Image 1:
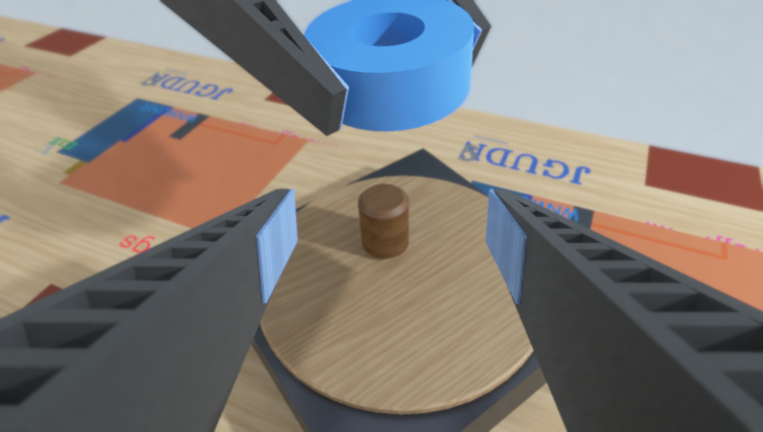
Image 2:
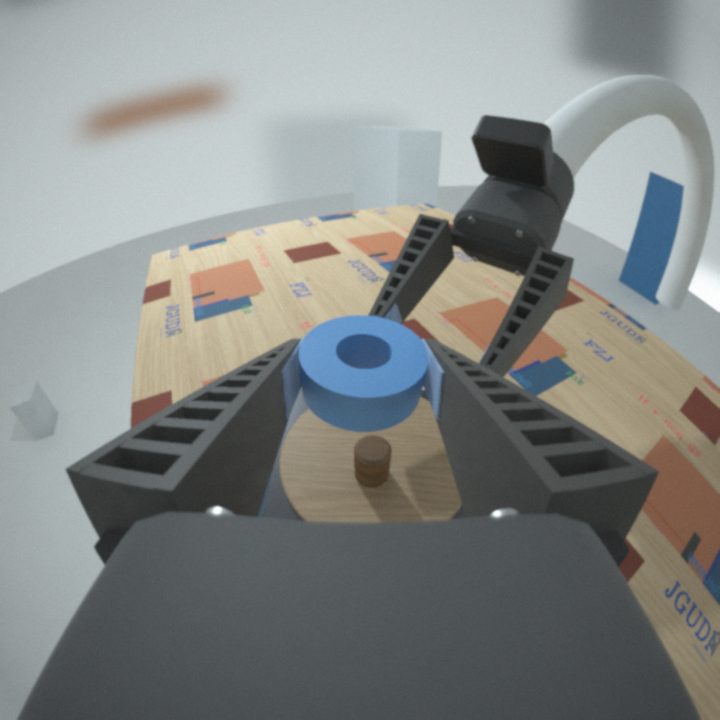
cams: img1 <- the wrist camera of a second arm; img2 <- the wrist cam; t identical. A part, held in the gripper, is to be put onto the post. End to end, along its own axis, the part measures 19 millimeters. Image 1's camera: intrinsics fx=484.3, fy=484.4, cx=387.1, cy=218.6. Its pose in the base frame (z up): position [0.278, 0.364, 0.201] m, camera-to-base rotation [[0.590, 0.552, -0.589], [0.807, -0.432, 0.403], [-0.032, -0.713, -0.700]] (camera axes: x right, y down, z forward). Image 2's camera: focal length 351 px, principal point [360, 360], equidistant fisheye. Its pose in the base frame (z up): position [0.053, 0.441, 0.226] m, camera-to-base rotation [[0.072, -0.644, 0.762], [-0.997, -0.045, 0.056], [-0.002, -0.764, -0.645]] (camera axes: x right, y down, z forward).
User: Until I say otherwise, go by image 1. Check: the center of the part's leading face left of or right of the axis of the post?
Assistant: Right
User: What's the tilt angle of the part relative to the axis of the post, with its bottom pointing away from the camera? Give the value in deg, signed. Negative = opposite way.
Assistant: 2
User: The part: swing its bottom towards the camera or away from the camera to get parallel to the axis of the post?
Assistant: Towards
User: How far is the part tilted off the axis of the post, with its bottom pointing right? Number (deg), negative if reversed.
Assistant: 2
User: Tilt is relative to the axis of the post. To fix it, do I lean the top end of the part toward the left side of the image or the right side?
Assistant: Right side
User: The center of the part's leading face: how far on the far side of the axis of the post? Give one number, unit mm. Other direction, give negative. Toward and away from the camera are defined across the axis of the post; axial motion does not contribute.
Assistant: 3.7
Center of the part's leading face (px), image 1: [391, 85]
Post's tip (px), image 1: [383, 197]
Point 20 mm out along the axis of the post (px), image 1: [381, 156]
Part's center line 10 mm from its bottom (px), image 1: [389, 57]
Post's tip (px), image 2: [372, 447]
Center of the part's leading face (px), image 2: [361, 385]
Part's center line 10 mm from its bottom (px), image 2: [362, 368]
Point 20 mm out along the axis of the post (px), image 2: [373, 424]
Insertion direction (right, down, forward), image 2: [0.00, 0.76, 0.65]
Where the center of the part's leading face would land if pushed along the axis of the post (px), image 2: [361, 447]
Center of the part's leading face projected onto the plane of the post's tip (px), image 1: [394, 190]
